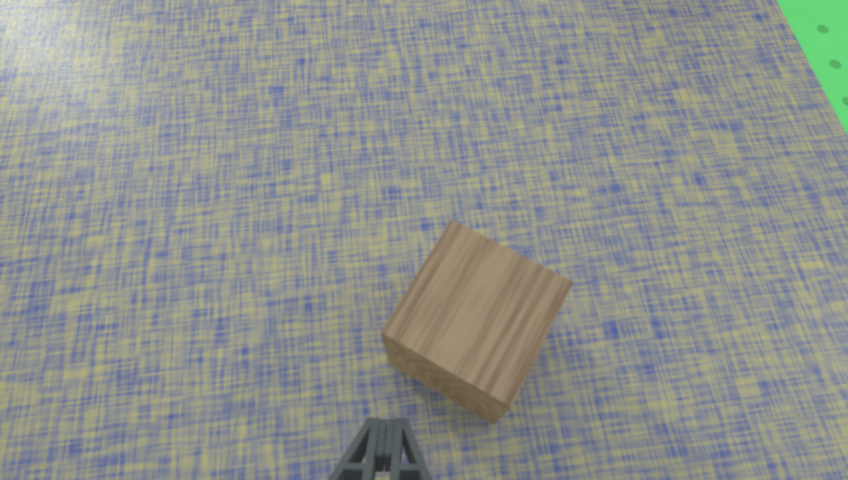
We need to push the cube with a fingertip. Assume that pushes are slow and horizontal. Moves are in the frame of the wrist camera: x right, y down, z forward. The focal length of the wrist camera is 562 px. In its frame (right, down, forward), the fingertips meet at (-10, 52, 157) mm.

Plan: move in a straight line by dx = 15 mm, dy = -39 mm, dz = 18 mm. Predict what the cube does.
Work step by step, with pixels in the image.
The push goes from (387, 426) to (438, 283).
In the image, it goes mostly up.
The center of mass is at (473, 326). Projected to the push's height, it's at (476, 314).
The push's line passes left of the center of mass.
Pushing up, left of the center of mass, turns it clockwise.
Answer: It slides, and turns clockwise by about 35° (seen from above).

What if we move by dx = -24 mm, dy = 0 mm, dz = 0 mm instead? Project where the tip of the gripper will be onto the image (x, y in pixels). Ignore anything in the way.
(303, 426)

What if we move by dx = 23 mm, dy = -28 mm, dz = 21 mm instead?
(463, 316)
